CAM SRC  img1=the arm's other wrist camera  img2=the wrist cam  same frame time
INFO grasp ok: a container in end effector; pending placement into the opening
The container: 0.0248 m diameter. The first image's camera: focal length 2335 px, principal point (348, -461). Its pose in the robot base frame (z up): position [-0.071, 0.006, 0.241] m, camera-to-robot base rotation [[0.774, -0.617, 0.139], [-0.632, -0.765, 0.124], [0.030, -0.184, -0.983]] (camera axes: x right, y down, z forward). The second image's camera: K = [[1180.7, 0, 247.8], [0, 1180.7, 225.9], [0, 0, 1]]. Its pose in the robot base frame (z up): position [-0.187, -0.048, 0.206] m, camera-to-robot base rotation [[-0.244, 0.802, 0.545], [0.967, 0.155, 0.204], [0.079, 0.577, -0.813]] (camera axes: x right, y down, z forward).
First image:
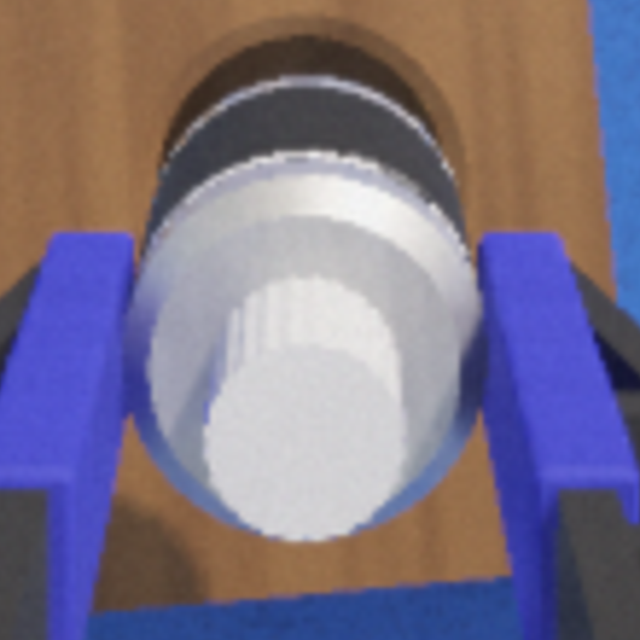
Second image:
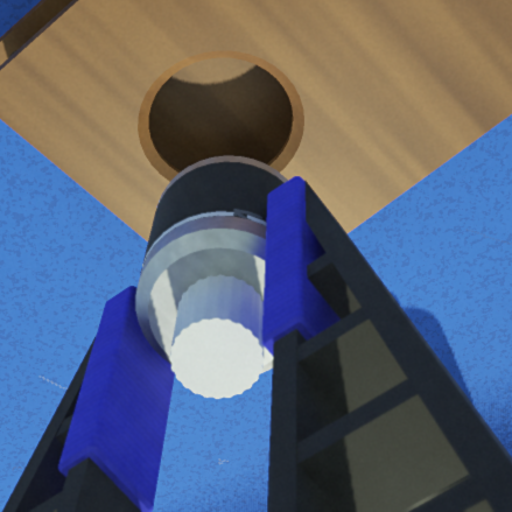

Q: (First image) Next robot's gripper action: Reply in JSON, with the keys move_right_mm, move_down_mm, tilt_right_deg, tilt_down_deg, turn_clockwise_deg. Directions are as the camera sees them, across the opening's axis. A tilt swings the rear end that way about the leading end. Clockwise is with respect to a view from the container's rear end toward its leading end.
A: {"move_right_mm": 0.0, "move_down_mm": -0.5, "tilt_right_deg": 1, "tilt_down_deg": -12, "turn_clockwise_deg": 0}
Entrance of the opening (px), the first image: (302, 184)
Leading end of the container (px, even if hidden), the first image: (306, 225)
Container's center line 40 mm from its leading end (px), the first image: (304, 425)
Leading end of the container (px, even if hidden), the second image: (231, 221)
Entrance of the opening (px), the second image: (221, 125)
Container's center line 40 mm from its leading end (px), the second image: (217, 348)
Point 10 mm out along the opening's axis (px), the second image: (224, 154)
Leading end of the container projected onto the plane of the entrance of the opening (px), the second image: (219, 124)
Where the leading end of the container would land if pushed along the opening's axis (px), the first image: (302, 190)
